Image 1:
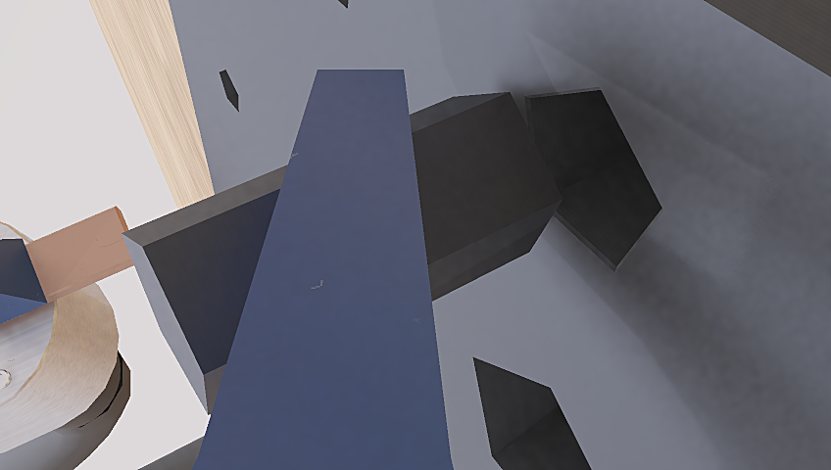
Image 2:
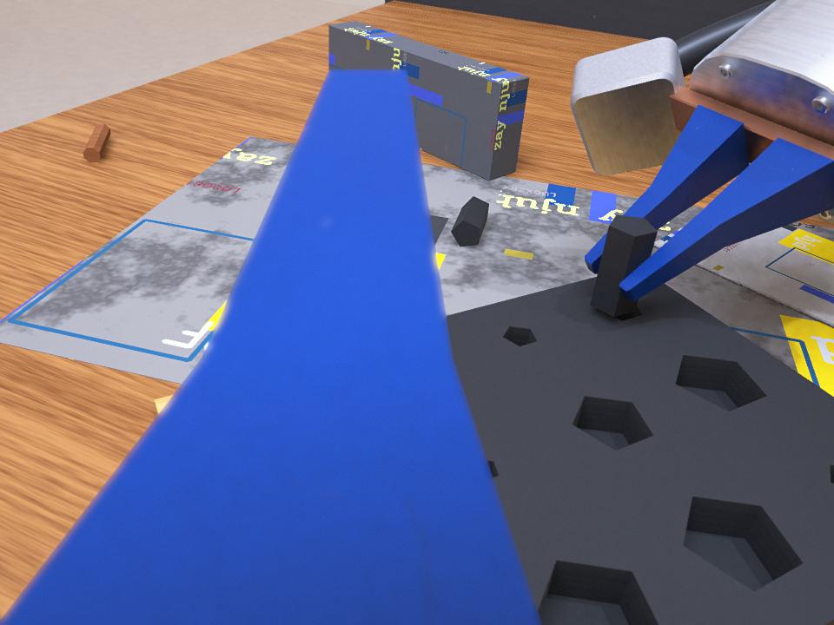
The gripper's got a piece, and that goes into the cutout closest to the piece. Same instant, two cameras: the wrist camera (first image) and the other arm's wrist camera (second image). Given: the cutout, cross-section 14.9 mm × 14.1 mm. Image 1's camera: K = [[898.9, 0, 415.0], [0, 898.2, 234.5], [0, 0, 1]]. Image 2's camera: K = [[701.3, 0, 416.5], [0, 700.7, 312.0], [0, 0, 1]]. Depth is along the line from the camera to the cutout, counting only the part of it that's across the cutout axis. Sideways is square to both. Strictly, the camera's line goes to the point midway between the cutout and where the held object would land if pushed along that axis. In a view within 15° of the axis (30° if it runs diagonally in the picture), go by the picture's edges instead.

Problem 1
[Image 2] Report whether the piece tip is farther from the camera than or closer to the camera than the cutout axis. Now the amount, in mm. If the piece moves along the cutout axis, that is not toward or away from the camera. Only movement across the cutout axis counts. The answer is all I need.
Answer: Closer, 5 mm

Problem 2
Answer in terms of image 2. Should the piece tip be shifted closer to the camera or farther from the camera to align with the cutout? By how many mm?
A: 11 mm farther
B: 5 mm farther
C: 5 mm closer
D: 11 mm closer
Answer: B
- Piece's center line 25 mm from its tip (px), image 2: x=630, y=234
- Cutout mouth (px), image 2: x=619, y=307
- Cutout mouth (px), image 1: x=585, y=174
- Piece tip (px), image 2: x=612, y=304

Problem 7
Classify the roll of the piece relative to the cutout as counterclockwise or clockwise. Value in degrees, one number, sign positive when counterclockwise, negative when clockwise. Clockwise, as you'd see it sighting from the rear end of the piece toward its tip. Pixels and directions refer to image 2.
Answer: -1

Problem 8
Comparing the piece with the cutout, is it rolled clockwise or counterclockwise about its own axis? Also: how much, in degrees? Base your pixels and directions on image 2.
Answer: Clockwise, 1°
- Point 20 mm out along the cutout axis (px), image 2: x=633, y=253
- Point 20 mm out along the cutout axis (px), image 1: x=356, y=285
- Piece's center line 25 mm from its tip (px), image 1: x=210, y=300
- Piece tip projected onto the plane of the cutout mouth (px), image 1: x=537, y=150
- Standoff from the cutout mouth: 4 mm
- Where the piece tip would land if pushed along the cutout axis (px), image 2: x=609, y=313

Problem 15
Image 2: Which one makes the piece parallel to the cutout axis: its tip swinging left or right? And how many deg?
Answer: 0°
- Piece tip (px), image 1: x=502, y=166
